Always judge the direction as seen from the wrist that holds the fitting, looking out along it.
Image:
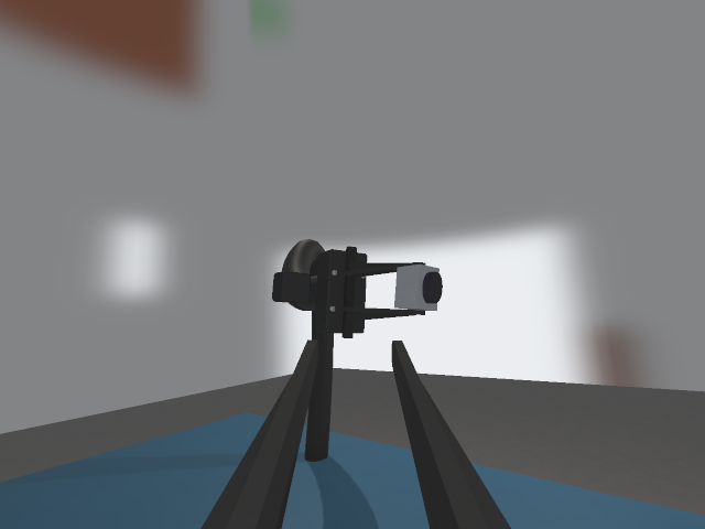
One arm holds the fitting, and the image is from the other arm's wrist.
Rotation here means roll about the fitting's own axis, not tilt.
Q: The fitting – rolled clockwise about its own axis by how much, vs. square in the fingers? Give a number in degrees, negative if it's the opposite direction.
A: -3
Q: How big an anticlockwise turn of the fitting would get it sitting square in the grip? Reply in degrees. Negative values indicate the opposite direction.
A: -3
